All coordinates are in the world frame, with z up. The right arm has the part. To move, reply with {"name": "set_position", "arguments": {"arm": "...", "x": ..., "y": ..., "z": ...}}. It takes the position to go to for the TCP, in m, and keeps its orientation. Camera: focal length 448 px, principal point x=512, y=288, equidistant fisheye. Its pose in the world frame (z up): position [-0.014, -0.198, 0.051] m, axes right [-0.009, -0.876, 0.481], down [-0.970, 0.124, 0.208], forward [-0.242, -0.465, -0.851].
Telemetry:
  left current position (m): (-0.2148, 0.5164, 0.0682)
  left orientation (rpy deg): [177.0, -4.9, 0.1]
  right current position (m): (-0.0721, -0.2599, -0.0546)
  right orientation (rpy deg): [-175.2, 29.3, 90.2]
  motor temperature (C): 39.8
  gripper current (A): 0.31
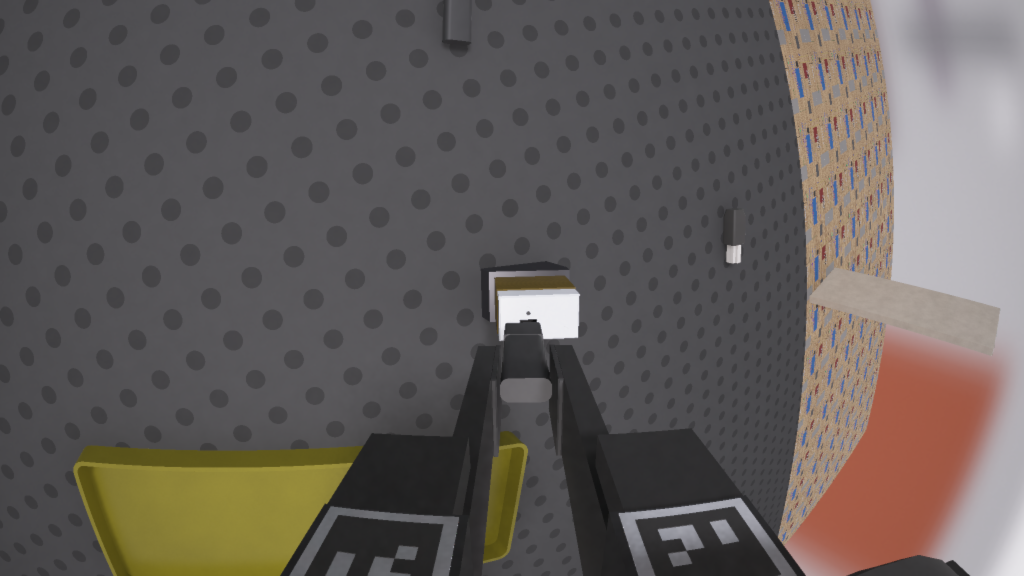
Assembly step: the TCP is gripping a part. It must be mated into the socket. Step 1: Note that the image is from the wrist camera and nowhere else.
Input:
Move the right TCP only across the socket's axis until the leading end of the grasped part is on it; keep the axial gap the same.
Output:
{"name": "set_position", "arguments": {"arm": "right", "x": -0.0719, "y": -0.2625, "z": -0.0534}}
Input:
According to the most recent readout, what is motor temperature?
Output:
39.8 C
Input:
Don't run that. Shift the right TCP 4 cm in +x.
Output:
{"name": "set_position", "arguments": {"arm": "right", "x": -0.0321, "y": -0.2599, "z": -0.0546}}
